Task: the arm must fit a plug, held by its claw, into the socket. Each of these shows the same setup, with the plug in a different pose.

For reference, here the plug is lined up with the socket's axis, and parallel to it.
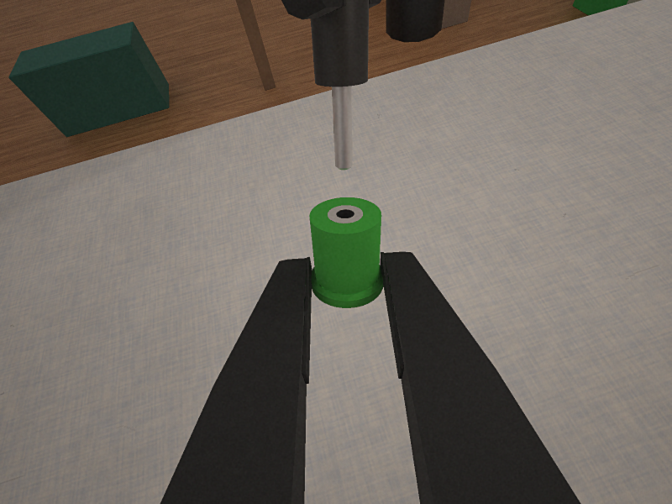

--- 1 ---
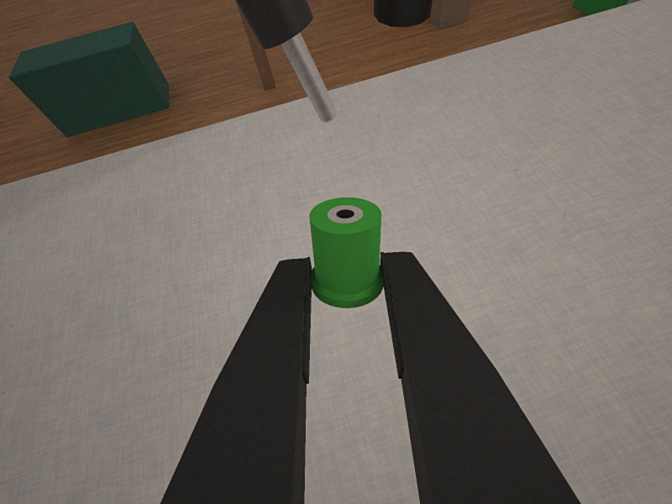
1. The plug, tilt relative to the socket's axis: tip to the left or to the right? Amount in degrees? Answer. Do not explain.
22.1° right
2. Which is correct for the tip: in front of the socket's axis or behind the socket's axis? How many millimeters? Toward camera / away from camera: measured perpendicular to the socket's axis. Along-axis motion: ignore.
1.3 mm behind
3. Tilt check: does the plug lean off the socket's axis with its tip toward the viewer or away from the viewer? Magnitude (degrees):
13.8° away
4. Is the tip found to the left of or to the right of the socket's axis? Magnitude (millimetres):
2.7 mm left

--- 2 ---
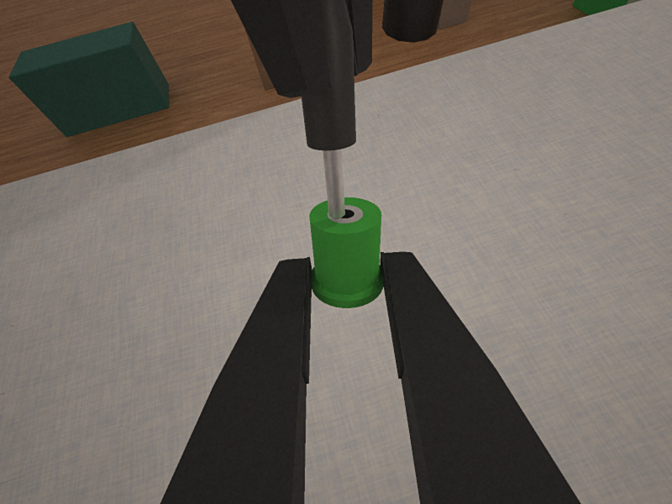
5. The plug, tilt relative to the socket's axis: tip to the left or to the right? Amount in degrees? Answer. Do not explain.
1.5° right
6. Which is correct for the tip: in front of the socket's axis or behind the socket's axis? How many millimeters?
2.9 mm in front
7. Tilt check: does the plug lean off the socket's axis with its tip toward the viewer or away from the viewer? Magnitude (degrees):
0.6° toward
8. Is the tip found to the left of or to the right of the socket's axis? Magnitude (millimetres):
2.1 mm left

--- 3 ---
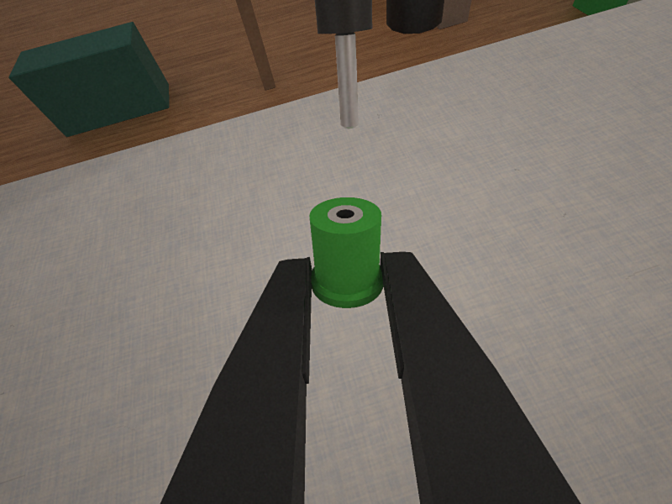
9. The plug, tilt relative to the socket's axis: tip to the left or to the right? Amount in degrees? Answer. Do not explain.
2.0° right
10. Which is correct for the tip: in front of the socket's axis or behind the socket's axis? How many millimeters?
3.2 mm behind
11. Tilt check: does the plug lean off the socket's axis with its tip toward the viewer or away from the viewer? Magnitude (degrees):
0.1° toward
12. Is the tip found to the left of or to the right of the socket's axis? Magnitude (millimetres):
1.6 mm right

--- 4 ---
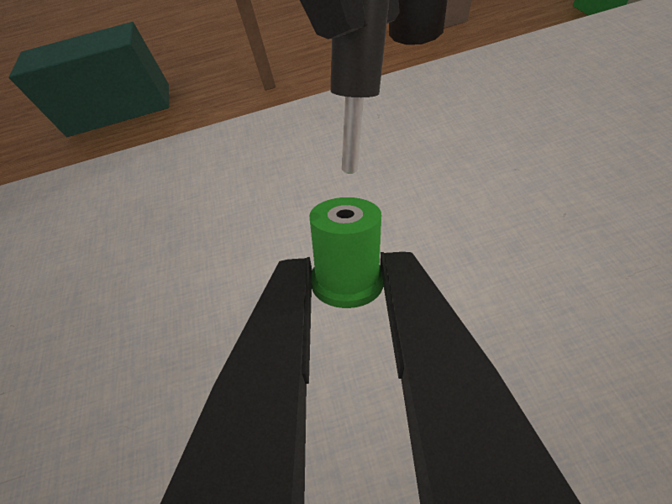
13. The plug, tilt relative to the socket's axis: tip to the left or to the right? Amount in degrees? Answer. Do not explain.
4.7° left
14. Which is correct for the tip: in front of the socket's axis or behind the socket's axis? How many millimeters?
4.4 mm behind
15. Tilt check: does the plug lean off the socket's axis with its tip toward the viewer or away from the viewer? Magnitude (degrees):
0.5° toward
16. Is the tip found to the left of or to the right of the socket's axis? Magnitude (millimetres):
1.3 mm right

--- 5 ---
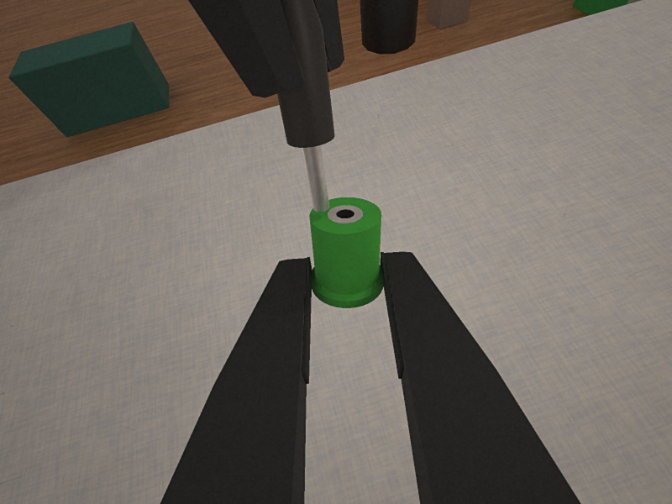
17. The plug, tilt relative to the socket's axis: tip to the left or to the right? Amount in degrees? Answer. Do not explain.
3.9° right
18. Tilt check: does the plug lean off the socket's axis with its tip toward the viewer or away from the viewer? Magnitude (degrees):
1.5° away
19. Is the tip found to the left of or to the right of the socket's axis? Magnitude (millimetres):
5.8 mm left

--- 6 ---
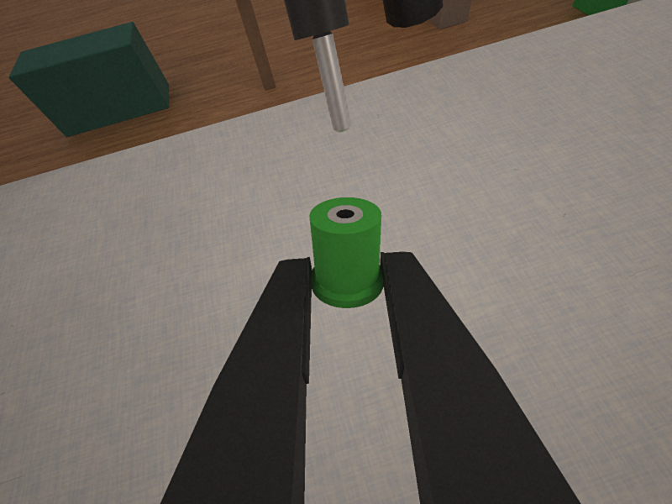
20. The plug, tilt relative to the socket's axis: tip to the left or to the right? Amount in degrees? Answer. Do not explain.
10.9° right
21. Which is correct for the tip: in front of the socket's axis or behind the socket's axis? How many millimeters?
0.2 mm in front
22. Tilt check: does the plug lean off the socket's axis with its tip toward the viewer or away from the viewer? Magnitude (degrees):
1.4° toward
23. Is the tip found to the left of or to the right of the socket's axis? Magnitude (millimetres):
0.0 mm

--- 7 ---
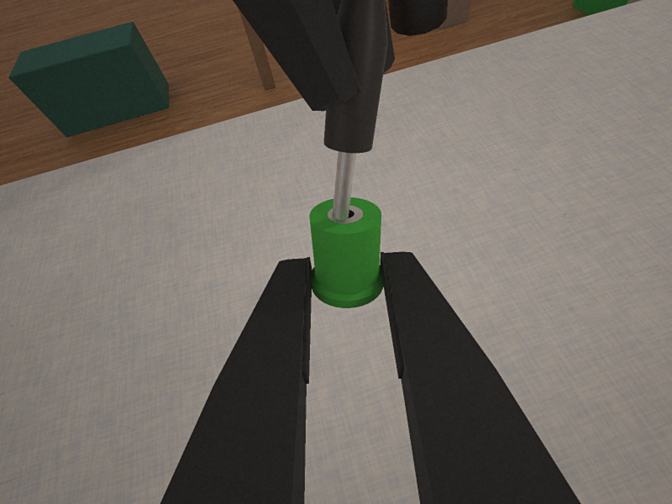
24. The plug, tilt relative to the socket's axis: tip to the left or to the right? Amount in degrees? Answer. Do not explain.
7.5° left
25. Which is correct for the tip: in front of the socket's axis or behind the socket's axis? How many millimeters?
2.6 mm in front
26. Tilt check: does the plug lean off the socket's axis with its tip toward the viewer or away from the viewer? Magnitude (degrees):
2.1° toward
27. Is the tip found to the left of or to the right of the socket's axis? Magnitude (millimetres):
1.3 mm left
